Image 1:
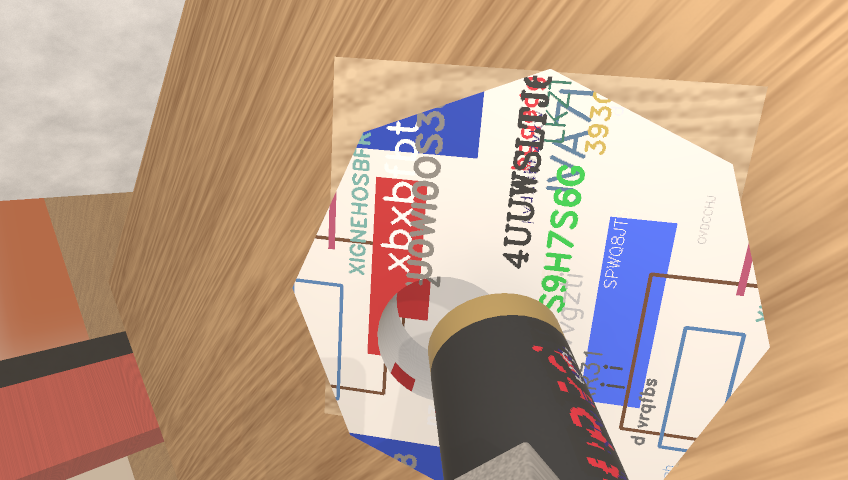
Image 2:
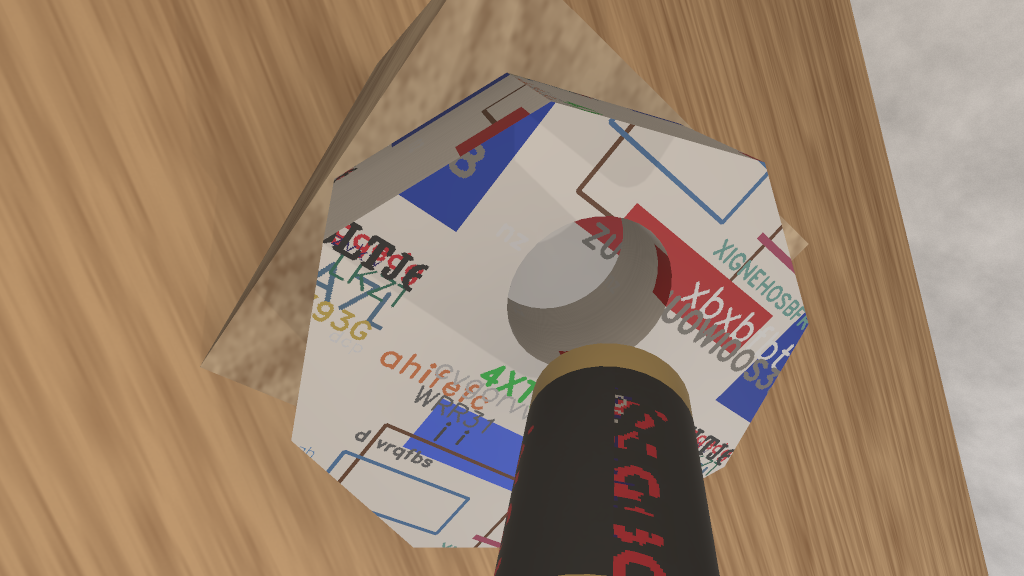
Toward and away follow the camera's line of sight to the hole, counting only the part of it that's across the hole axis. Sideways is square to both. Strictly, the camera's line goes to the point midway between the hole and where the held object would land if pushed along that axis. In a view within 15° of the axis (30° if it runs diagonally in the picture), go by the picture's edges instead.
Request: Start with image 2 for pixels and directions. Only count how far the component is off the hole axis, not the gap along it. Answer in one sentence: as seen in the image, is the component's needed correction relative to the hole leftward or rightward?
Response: Its needed correction is rightward.
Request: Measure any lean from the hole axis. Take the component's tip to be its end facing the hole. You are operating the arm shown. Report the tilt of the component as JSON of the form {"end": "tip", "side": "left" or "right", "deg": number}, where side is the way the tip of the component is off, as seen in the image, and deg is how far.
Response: {"end": "tip", "side": "right", "deg": 19}
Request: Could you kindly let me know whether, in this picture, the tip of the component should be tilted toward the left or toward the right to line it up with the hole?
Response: The tip should be tilted toward the left.
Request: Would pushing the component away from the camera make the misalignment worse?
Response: Yes
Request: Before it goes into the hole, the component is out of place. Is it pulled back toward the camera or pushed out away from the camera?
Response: Pushed out
